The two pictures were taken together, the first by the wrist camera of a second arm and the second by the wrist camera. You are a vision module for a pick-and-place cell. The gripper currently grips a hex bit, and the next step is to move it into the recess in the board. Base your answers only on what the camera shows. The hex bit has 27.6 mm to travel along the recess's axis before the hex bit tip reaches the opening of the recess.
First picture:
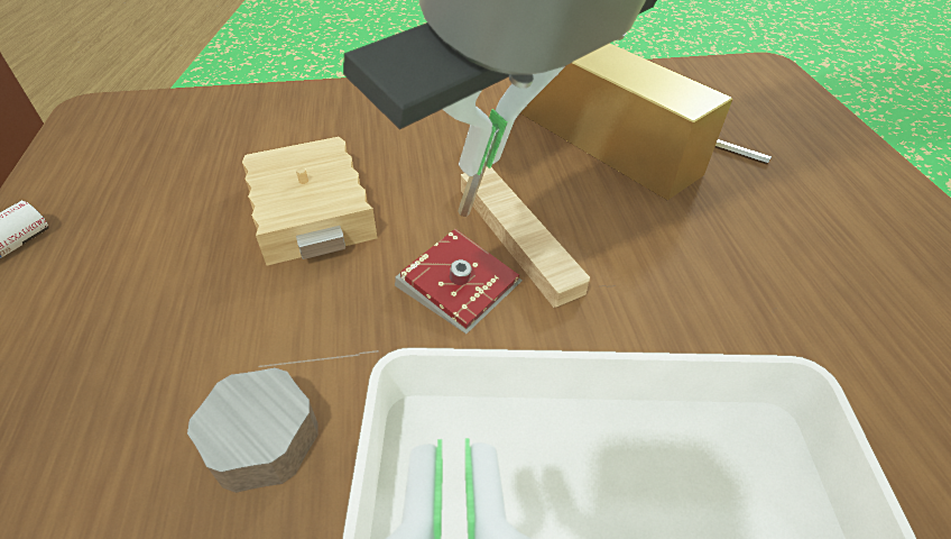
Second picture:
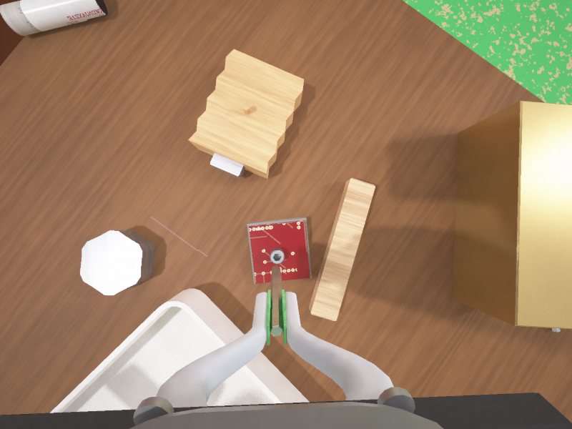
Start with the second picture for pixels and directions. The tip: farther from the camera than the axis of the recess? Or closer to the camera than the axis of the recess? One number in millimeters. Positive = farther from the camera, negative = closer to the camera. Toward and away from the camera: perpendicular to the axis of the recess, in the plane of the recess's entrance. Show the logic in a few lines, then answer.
The second picture: tip at (276,269), recess at (277,257)
The first picture: tip at (463,212), recess at (461,267)
Let g be the gap along the axis, d the offset away from the second picture's camera, and s the offset to the right in the second picture
s ≈ -0.7 mm
In the second picture it looks 5.0 mm out along the axis: 0.28 g + 0.96 d + 0.01 s = 5.0
In the first picture it looks 18.1 mm out along the axis: 0.62 g - 0.48 d + 0.62 s = 18.1
Solving: g = 27.7 mm, d = -2.9 mm
=> -2.9
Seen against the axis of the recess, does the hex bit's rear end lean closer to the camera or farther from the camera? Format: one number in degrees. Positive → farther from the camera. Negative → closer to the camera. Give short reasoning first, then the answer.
If it were straight, the hex bit would be seen about 19° from end-on
It's seen about 26° from end-on
Its rear end leans 26 - 19 = 7° farther from the camera, so its tip points closer to the camera
=> 7
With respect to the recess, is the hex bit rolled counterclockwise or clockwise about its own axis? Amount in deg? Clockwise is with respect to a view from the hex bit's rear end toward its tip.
Can't tell exactly from this view: somewhere between 6° clockwise and 22° counterclockwise. A closer look or another angle would help.
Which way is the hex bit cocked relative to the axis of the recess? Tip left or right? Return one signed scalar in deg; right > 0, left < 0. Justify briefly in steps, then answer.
Tip at (276,269)
30 mm back along its center line: (276,311)
If it were straight, that would be at (276,299)
The difference has a component of 0.1 px right
At about 3.15 px/mm, that's 0.1 / 3.15 = 0.0 mm
Its rear end leans asin(0.0 / 30) = 0° that way
=> 0
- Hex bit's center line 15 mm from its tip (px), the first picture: (473,183)
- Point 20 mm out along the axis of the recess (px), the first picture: (467,231)
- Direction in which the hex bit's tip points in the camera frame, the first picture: [-0.23, 0.52, 0.82]
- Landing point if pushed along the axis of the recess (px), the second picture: (275,252)
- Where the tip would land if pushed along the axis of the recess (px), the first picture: (454,263)
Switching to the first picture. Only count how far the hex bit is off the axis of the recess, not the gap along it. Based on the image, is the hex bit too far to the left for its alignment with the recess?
Yes
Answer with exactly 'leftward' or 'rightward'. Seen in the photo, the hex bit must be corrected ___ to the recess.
rightward
